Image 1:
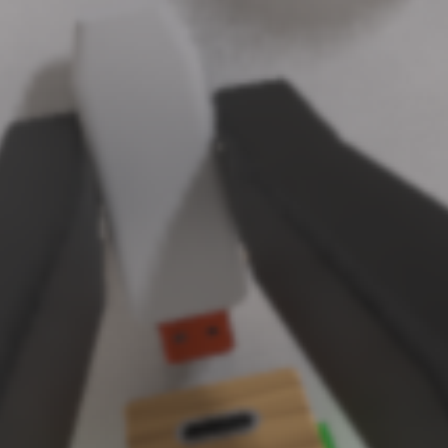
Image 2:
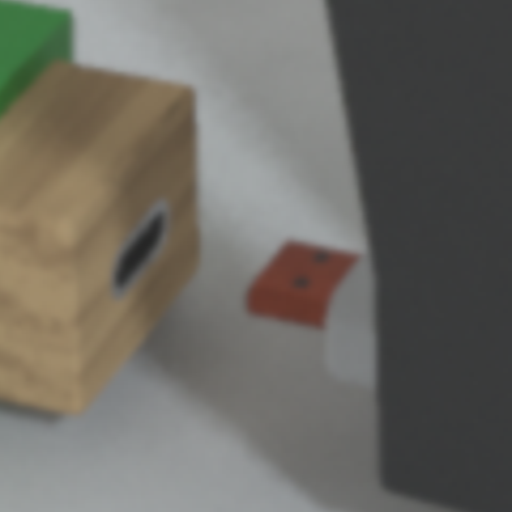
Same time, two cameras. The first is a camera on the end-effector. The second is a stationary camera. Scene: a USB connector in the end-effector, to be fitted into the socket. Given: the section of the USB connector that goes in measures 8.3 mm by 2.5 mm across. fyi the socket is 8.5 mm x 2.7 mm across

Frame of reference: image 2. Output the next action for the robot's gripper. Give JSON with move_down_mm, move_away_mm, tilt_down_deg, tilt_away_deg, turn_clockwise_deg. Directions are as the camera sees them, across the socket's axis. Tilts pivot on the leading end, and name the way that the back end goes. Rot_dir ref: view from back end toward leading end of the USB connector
{"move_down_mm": -0.1, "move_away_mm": 0.0, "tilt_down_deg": 0, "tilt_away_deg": 0, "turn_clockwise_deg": 0}
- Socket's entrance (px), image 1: (217, 426)
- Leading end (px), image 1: (200, 353)
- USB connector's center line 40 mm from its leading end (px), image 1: (124, 24)
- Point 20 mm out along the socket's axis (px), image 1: (181, 271)
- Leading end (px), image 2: (266, 276)
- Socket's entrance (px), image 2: (139, 249)
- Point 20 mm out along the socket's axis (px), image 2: (410, 304)
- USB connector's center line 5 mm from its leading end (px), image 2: (334, 290)
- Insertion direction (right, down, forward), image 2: [-0.91, -0.18, 0.37]
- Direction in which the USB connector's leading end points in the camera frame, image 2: [-0.91, -0.19, 0.38]
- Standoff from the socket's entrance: 9.5 mm
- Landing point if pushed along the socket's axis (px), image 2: (139, 250)
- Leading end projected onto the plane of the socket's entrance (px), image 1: (217, 426)
